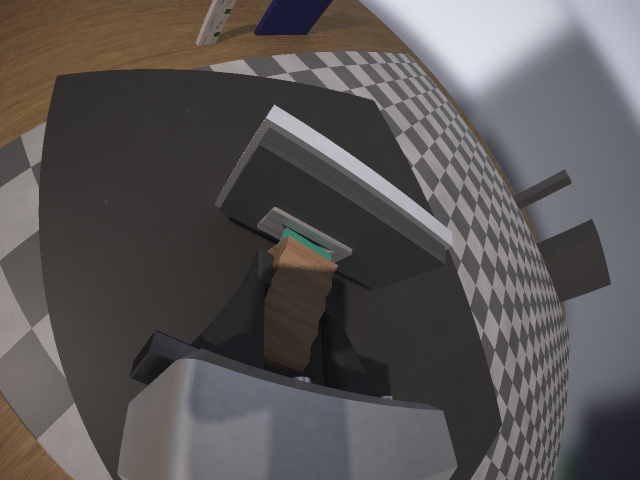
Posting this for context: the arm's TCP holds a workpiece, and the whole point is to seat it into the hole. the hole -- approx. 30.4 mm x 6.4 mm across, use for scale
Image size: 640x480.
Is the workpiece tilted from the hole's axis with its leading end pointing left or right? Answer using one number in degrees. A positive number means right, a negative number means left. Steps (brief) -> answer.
Leading end at [307, 243]
50 mm back along its center line: [270, 344]
If it were straight, that would be at [280, 347]
The difference has a component of 10.4 px left
At about 2.51 px/mm, that's 10.4 / 2.51 = 4.1 mm
Its back end leans asin(4.1 / 50) = 5° that way, so its leading end points right
Answer: 5

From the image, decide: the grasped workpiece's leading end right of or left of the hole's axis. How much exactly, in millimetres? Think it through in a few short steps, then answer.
Leading end at [307, 243], hole at [304, 240]
Gap along the axis ≈ 1.5 mm
Pushed straight in, it lands at [307, 240]
Its miss has a component of 3.0 px right
Scale that way ≈ 2.11 px/mm
Offset = 3.0 / 2.11 = 1.4 mm
Answer: Right, 1.4 mm
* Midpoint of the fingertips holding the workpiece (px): [293, 273]
